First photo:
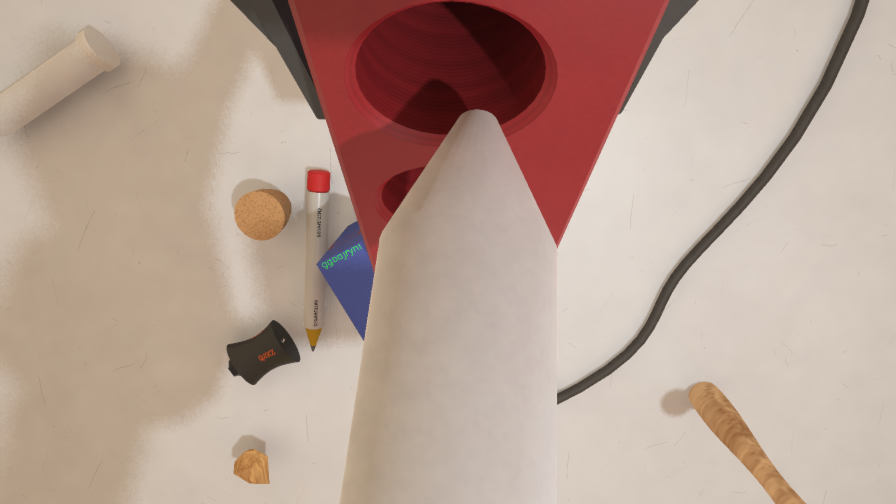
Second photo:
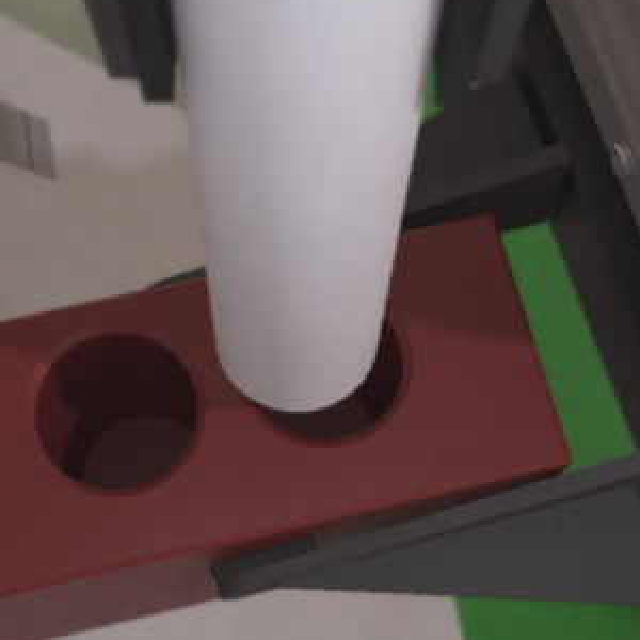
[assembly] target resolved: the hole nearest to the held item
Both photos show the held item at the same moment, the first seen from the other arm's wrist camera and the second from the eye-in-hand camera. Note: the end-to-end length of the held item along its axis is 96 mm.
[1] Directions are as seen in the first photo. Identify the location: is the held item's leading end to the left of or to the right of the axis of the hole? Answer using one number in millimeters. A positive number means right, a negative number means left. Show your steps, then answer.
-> Tip at (477, 122), hole at (450, 86)
Gap along the axis ≈ 1.4 mm
Pushed straight in, it lands at (477, 112)
Its miss has a component of 26.9 px right
Scale that way ≈ 8.63 px/mm
Offset = 26.9 / 8.63 = 3.1 mm
Answer: 3.1

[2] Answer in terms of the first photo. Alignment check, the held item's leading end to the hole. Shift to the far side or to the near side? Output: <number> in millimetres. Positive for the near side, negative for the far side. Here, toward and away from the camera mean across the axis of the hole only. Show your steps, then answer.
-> The first photo: tip at (477, 122), hole at (450, 86)
The second photo: tip at (295, 388), hole at (322, 360)
Let g be the gap along the axis, d the offset away from the first photo's camera, and s the offset to the right in the first photo
s ≈ 3.1 mm
In the first photo it looks 4.0 mm out along the axis: 0.76 g + 0.65 d - 0.02 s = 4.0
In the second photo it looks -3.0 mm across the axis (right is positive): -0.91 d + 0.41 s = -3.0
Solving: g = 1.3 mm, d = 4.7 mm
Answer: 4.7

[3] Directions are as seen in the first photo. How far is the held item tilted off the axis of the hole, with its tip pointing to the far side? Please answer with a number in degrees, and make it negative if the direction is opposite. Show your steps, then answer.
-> If it were straight, the held item would be seen about 53° from end-on
It's seen about 52° from end-on
Its back end leans 53 - 52 = 1° to the near side, so its tip points to the far side
Answer: 1

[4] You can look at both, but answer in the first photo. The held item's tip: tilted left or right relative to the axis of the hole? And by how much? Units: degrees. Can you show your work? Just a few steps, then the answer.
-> Tip at (477, 122)
30 mm back along its center line: (458, 374)
If it were straight, that would be at (483, 376)
The difference has a component of 25.1 px left
At about 10.36 px/mm, that's 25.1 / 10.36 = 2.4 mm
Its back end leans asin(2.4 / 30) = 5° that way, so its tip points right
Answer: right, 5°

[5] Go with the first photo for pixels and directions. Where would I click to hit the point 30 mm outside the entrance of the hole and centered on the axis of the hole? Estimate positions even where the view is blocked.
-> (449, 350)

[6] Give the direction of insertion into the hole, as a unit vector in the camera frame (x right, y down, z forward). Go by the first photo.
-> [0.00, -0.91, 0.41]

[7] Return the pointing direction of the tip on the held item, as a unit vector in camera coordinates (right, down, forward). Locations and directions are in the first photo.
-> [0.09, -0.91, 0.41]

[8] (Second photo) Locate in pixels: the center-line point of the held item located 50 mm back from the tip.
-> (300, 185)

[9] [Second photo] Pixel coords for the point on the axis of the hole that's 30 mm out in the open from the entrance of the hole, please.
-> (335, 273)

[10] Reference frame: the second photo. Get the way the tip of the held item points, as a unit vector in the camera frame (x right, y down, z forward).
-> [0.01, 0.36, 0.93]

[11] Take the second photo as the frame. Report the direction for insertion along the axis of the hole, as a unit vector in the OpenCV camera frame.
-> [-0.01, 0.29, 0.96]

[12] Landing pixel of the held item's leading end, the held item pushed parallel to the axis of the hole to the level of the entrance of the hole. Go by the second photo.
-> (294, 391)

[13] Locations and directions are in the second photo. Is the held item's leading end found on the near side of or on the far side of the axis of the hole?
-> near side

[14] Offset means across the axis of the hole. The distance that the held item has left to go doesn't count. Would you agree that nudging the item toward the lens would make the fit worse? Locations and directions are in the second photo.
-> Yes

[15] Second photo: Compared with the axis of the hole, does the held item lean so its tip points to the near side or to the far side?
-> near side

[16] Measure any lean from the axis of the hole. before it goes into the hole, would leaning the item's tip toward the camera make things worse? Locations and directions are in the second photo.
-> yes
